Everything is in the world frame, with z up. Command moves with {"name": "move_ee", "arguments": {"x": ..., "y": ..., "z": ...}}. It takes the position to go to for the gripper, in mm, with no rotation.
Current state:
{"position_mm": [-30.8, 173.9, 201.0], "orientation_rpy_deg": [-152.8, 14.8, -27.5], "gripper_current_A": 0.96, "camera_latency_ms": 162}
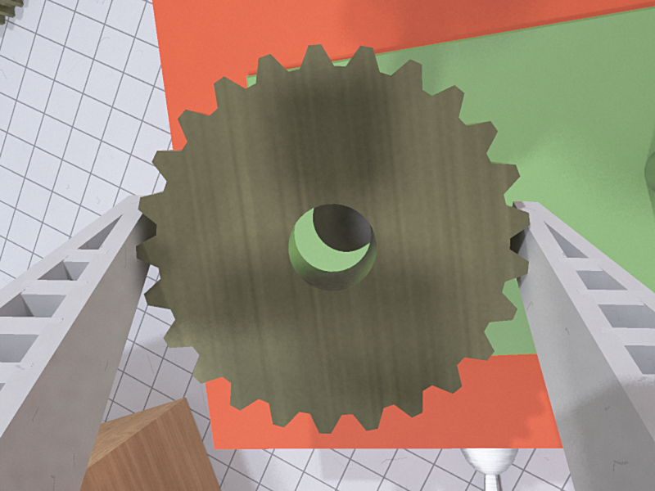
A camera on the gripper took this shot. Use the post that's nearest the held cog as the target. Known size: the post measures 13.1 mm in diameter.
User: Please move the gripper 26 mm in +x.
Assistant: {"name": "move_ee", "arguments": {"x": -4.8, "y": 173.9, "z": 201.0}}
